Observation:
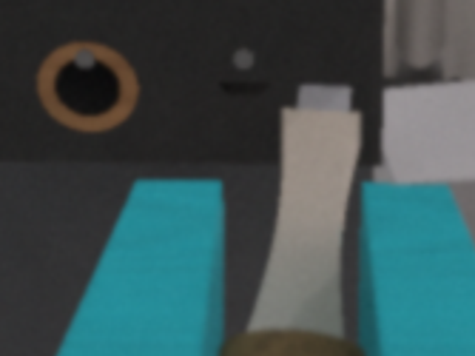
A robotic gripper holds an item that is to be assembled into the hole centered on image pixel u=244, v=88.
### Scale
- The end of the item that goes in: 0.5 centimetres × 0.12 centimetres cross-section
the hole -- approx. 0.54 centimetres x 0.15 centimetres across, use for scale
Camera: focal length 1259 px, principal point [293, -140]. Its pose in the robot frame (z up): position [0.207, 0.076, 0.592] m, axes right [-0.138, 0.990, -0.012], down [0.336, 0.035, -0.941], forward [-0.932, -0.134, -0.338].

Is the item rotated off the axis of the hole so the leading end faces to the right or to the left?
Right

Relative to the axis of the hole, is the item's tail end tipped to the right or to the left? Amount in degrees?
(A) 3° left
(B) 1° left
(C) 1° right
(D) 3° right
A

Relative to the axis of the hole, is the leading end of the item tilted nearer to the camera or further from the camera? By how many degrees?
Nearer, 6°

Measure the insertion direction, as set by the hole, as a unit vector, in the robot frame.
[-1.00, -0.10, 0.00]

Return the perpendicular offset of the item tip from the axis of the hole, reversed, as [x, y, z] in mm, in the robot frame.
[0.8, -8.5, -2.2]

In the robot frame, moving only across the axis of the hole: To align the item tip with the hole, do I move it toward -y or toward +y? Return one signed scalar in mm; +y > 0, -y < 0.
-8

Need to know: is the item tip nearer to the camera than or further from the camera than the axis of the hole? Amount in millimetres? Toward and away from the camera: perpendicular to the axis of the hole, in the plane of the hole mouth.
Nearer, 3 mm

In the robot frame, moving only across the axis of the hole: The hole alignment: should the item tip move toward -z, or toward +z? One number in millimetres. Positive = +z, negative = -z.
-2

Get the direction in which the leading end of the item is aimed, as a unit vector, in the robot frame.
[-0.99, -0.05, 0.09]
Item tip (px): [325, 90]
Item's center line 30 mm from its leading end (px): [299, 315]
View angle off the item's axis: 36°
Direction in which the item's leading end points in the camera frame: [0.09, -0.43, 0.90]
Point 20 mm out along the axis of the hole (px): [227, 202]
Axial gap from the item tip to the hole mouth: 4 mm
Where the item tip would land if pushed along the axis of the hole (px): [326, 70]
